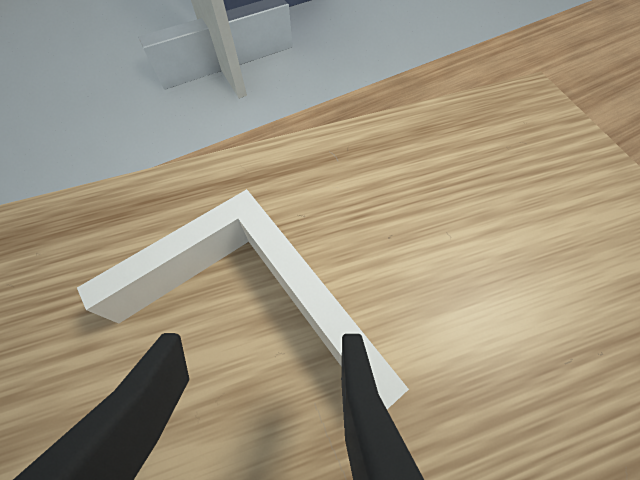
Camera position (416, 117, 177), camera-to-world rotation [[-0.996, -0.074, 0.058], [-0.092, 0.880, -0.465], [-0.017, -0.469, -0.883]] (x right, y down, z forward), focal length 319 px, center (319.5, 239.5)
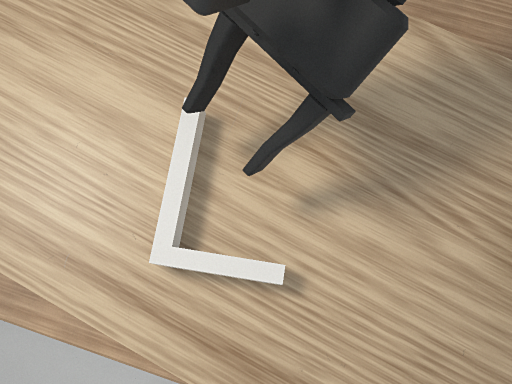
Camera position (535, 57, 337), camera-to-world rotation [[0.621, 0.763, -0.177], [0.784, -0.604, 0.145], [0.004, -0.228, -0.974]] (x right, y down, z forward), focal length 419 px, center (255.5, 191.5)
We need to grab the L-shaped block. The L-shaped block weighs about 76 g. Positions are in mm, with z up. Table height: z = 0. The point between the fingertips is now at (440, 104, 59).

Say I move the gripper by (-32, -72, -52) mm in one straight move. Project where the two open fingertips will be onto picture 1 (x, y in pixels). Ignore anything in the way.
(306, 248) and (399, 248)

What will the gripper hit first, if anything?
The L-shaped block

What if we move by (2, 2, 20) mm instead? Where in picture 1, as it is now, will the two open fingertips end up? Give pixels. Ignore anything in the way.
(149, 356) and (336, 357)

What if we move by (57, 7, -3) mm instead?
(31, 366) and (182, 366)

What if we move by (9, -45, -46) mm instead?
(226, 281) and (327, 281)

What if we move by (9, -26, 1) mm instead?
(180, 286) and (321, 285)

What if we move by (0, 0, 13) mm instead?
(168, 352) and (343, 353)

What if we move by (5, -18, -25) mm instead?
(206, 322) and (329, 322)

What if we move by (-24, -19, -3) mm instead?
(262, 313) and (406, 313)
